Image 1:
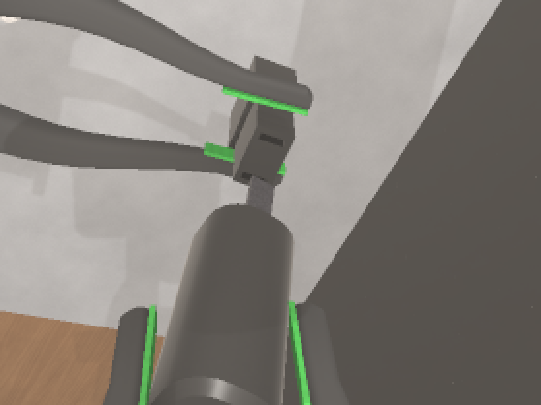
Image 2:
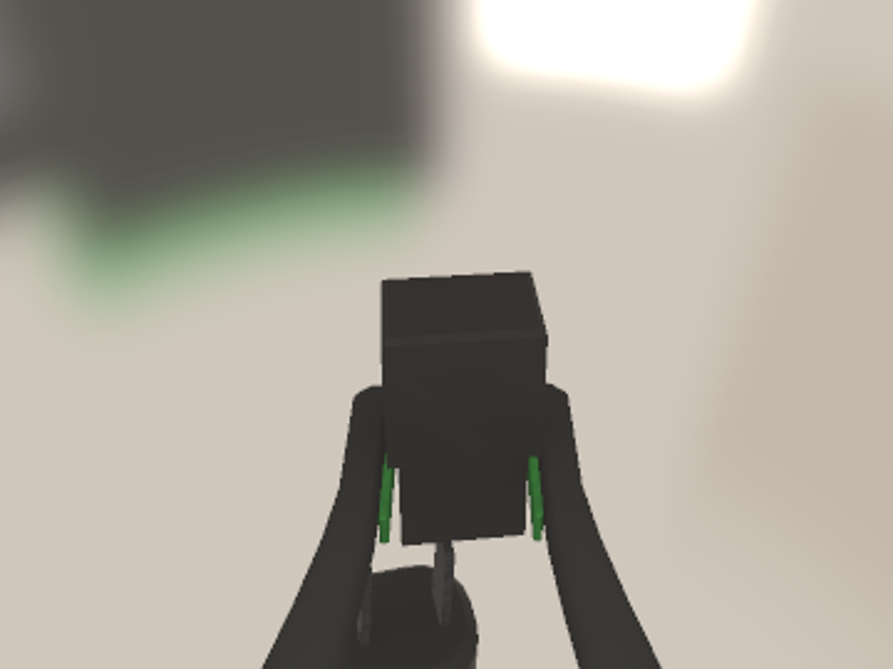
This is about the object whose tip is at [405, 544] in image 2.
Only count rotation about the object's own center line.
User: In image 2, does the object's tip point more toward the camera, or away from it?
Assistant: Toward

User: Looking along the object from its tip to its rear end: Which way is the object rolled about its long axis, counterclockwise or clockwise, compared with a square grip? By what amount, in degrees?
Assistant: 30° counterclockwise

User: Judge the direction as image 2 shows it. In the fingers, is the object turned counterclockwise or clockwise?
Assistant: Counterclockwise

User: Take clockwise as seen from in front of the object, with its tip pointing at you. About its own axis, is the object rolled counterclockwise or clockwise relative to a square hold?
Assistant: Counterclockwise

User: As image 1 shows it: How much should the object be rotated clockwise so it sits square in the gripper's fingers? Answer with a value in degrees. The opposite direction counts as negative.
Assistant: -30
